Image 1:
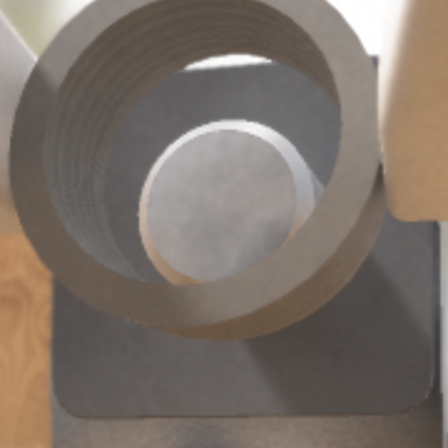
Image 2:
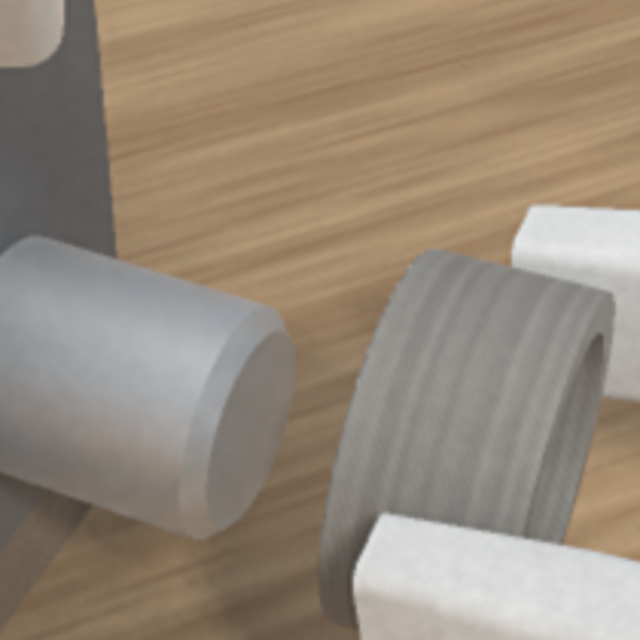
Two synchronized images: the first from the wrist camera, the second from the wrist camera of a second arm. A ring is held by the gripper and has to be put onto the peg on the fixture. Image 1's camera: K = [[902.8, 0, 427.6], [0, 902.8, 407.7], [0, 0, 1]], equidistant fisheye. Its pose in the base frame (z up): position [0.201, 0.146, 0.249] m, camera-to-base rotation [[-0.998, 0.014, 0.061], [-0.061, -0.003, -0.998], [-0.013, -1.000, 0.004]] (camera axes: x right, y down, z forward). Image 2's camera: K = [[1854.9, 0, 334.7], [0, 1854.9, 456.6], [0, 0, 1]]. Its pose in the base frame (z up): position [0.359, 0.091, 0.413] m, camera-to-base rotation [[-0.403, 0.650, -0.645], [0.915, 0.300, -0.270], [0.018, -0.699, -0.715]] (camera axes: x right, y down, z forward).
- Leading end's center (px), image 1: [225, 176]
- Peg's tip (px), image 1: [220, 204]
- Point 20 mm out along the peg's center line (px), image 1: [171, 166]
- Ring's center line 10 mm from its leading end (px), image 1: [206, 154]
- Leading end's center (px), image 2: [385, 437]
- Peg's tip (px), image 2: [252, 429]
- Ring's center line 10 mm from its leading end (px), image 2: [477, 462]
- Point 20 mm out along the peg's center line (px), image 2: [431, 488]
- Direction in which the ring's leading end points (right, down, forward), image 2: [-0.94, -0.26, 0.23]
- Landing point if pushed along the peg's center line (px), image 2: [271, 400]
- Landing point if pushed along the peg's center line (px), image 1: [252, 200]

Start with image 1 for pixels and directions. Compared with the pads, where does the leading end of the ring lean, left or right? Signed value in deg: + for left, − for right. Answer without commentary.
0.0

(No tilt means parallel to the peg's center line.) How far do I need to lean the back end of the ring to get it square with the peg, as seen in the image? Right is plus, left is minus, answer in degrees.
-3.5°

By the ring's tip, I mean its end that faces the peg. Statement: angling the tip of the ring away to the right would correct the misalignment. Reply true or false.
true

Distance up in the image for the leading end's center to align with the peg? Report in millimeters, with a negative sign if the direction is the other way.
-0.3

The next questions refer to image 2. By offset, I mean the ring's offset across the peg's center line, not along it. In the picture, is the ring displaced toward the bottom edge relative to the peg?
No

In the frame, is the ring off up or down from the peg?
up
